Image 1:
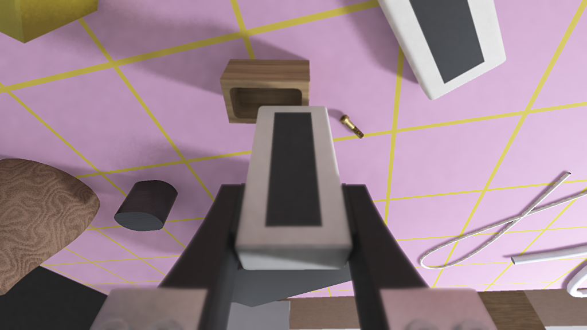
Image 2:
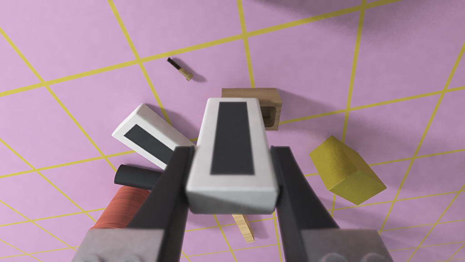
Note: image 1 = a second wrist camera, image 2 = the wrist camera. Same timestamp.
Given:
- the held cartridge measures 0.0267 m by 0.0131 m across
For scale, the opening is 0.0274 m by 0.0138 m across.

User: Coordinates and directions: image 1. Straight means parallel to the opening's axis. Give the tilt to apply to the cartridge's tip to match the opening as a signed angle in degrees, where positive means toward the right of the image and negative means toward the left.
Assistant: +2°
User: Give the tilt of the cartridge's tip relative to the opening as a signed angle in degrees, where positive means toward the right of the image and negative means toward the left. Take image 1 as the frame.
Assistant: -2°
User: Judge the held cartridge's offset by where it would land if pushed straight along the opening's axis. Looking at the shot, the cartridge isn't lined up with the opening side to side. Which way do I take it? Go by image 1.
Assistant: Left
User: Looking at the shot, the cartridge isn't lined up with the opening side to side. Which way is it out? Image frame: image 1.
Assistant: Right
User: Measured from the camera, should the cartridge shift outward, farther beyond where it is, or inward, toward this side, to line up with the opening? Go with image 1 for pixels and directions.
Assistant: Inward
